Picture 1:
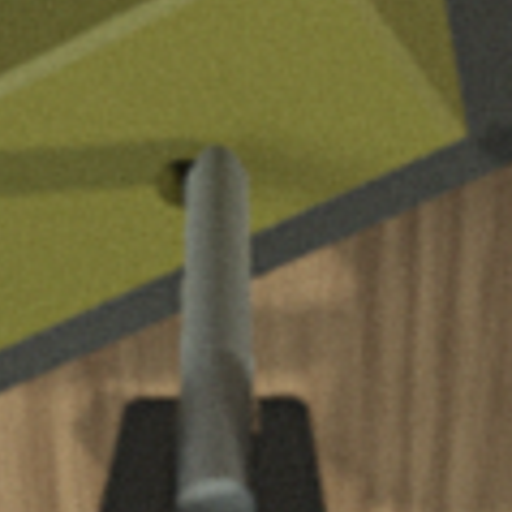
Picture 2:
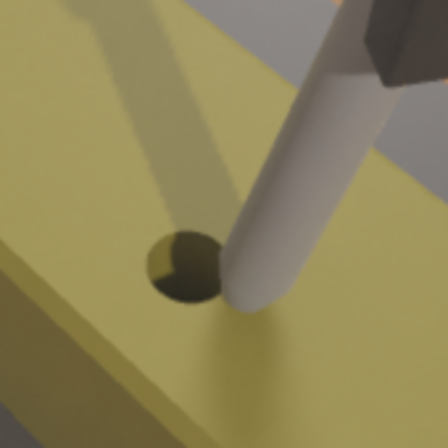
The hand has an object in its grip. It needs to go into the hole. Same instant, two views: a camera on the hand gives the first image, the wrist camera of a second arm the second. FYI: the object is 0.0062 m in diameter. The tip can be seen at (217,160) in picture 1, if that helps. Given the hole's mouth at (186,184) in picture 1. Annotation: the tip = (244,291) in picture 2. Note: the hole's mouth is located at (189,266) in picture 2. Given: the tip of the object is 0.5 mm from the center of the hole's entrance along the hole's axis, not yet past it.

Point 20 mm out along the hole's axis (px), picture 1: (175,346)
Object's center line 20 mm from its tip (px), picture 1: (217,291)
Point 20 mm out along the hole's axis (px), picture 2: (207,117)
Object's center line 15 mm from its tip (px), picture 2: (300,185)
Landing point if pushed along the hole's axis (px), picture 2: (244,294)
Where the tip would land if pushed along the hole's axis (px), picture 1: (218,157)
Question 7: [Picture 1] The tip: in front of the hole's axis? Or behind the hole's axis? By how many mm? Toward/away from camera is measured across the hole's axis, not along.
3.9 mm in front
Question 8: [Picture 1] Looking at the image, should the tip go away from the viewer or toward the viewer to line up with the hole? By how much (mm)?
3.9 mm away
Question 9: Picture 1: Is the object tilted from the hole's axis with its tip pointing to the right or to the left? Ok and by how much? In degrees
1.1° left
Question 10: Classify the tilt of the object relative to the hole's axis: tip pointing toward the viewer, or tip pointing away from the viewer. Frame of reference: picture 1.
Away
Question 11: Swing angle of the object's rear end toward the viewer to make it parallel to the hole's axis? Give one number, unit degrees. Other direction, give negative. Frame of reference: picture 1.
-10.4
